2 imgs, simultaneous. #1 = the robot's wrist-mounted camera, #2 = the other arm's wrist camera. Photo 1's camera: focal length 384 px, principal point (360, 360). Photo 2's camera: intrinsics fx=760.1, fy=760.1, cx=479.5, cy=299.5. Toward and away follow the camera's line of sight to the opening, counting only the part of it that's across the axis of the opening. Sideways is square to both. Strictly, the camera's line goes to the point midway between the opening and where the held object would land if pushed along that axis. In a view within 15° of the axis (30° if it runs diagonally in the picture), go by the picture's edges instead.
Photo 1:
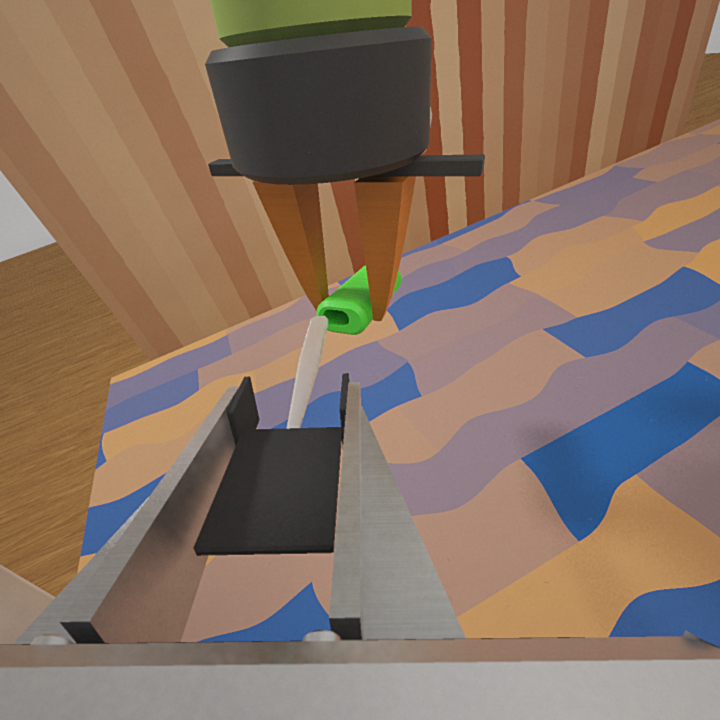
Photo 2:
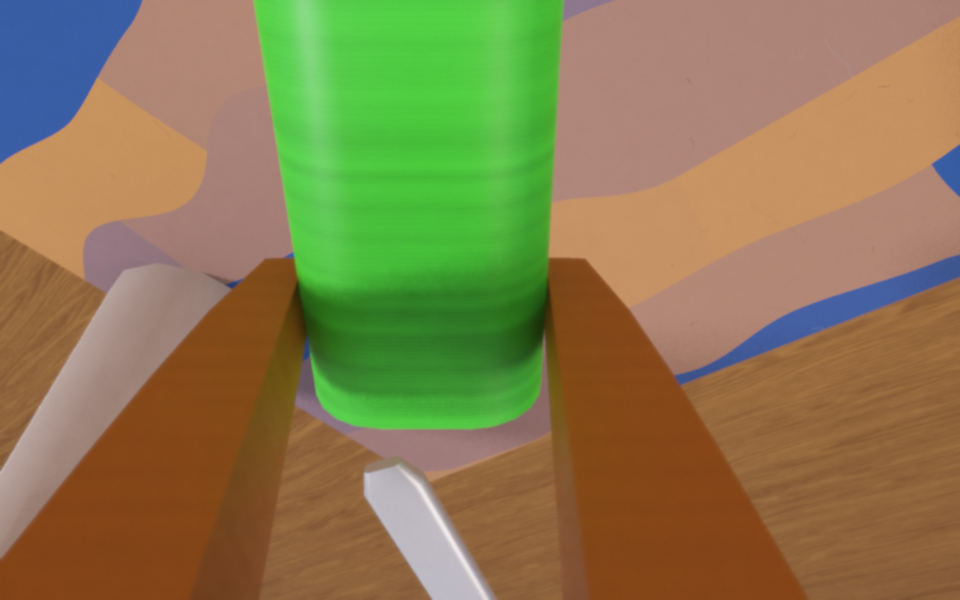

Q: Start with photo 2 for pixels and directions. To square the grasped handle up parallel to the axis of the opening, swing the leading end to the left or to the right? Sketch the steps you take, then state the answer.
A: Leading end at (382, 464)
20 mm back along its center line: (439, 557)
If it were straight, that would be at (392, 560)
The difference has a component of 47.6 px to the right
At about 6.93 px/mm, that's 47.6 / 6.93 = 6.9 mm
Its tail end leans asin(6.9 / 20) = 20° that way, so its leading end points to the left
Final answer: Right
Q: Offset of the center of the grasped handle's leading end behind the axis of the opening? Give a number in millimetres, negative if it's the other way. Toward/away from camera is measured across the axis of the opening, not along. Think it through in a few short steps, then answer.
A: Photo 2: leading end at (382, 464), opening at (414, 395)
Photo 1: leading end at (320, 317), opening at (335, 318)
Let g be the gap along the axis, d the offset away from photo 2's camera, and s the offset to the right in photo 2
s ≈ -4.8 mm
In photo 2 it looks 8.6 mm out along the axis: 0.75 g - 0.66 d - 0.02 s = 8.6
In photo 1 it looks 5.4 mm out along the axis: 0.57 g + 0.67 d - 0.48 s = 5.4
Solving: g = 8.8 mm, d = -2.9 mm
Final answer: -2.9
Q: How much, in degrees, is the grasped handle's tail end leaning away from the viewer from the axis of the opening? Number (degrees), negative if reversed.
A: -4
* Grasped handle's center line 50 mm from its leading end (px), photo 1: (307, 369)
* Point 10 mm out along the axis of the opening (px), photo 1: (327, 326)
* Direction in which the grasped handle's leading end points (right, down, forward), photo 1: [0.01, -0.49, 0.87]
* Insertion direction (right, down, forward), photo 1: [0.36, -0.49, 0.80]
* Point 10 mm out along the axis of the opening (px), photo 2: (417, 451)
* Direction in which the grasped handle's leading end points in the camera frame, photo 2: [-0.35, -0.78, -0.51]
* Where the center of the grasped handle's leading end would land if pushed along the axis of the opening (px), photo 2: (377, 414)
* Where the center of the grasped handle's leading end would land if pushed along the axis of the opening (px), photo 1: (327, 310)
